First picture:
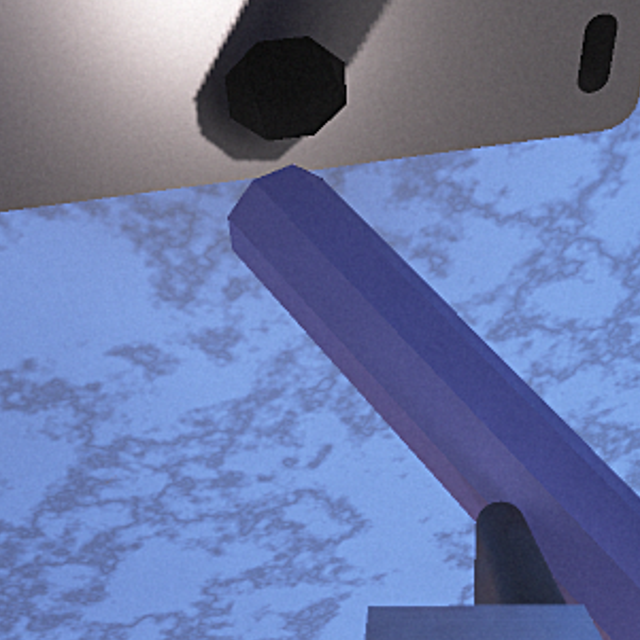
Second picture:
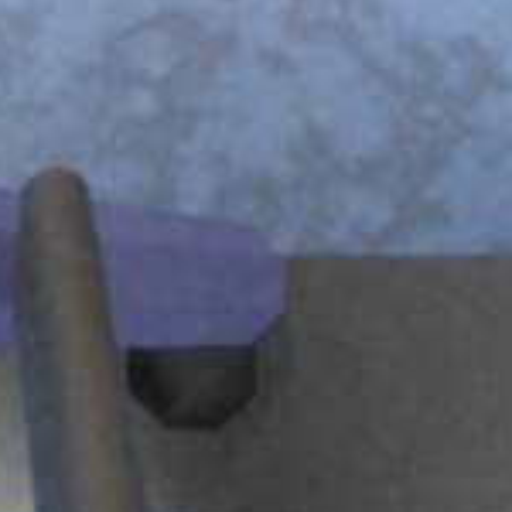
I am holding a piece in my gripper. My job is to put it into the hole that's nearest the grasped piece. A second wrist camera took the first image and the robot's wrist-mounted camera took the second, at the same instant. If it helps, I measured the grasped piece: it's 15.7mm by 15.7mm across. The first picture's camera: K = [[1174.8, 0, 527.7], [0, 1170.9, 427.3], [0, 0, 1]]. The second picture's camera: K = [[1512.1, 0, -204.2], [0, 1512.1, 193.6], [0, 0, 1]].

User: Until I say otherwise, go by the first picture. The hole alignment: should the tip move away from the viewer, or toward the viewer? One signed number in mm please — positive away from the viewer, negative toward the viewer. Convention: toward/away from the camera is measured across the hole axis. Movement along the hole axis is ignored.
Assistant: -10.4
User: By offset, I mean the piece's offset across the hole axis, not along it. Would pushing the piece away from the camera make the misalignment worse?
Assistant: Yes
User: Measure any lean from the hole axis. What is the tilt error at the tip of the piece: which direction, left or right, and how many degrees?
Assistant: Left, 21°
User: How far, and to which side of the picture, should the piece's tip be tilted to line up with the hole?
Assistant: 21° to the right
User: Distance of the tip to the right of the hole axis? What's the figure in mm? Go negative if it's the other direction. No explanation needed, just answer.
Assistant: -6.8
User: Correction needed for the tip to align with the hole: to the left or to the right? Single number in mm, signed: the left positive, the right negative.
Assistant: -6.8
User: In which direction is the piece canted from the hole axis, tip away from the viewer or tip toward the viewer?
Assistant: Toward
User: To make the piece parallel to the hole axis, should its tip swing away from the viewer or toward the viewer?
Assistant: Away
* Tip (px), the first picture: (275, 212)
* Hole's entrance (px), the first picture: (287, 90)
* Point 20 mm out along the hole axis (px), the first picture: (315, 177)
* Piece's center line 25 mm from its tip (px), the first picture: (372, 314)
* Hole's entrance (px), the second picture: (190, 366)
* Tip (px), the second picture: (224, 283)
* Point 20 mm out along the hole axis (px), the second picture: (183, 371)
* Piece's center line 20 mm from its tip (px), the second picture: (159, 279)
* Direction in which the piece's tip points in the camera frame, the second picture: [0.62, 0.07, 0.79]
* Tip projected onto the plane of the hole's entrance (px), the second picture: (227, 285)
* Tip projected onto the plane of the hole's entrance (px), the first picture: (259, 155)
